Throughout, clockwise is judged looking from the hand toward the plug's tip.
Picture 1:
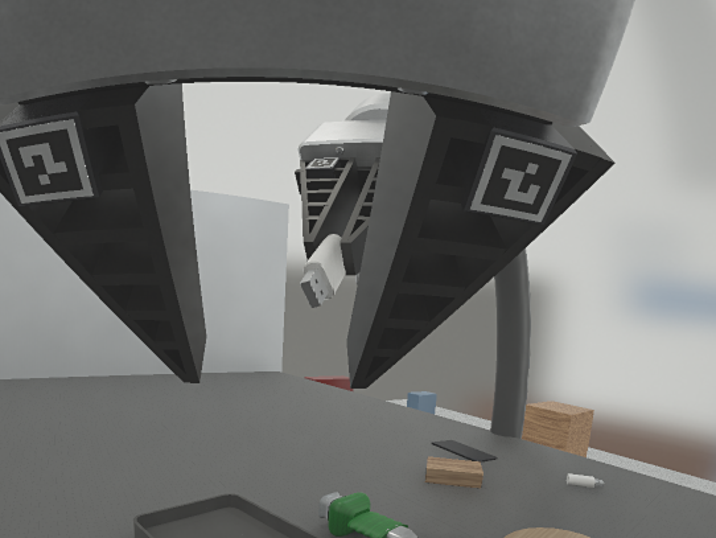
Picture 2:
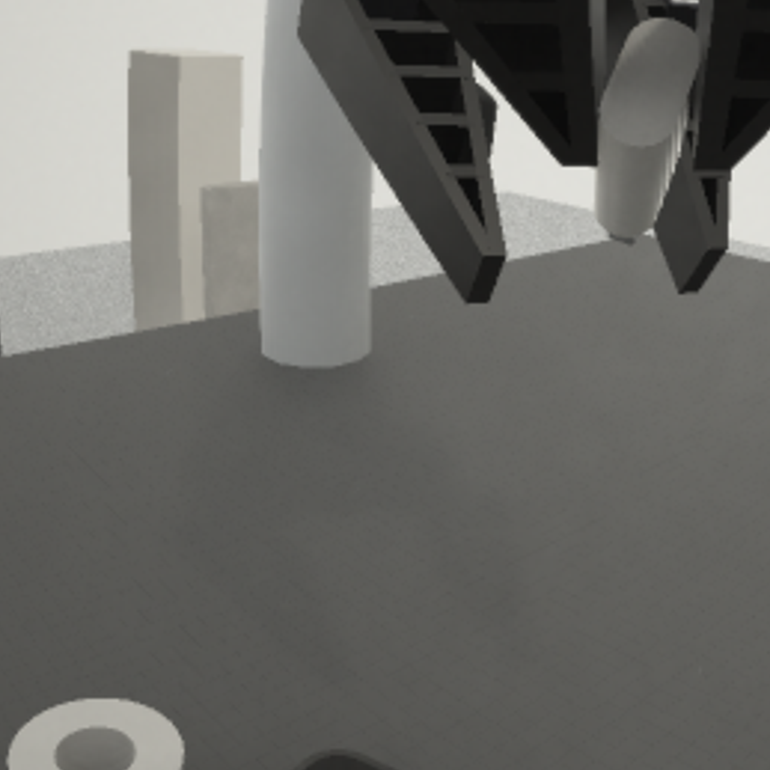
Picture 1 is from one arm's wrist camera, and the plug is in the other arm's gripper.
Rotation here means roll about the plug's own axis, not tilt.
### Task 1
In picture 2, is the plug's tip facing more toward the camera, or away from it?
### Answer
Away

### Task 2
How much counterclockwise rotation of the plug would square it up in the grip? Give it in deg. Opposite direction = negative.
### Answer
18

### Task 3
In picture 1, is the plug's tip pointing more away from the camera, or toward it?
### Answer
Toward

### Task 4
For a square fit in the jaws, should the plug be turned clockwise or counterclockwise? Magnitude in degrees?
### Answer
Counterclockwise, 18°
